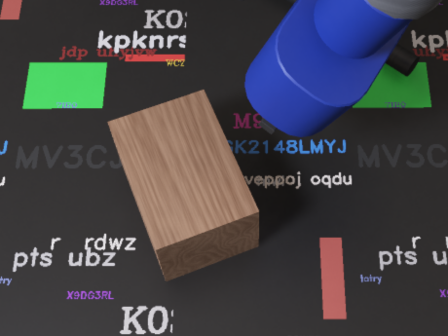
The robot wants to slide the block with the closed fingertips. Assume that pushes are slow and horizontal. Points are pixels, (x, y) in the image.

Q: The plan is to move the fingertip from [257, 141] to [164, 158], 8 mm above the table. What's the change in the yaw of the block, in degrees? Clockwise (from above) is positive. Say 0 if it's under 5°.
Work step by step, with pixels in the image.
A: In the image, it goes mostly left.
The center of mass is at [184, 185]. Projected to the push's height, it's at [187, 198].
The push's line passes above the center of mass.
Pushing left, above the center of mass, turns it counterclockwise.
Answer: -21
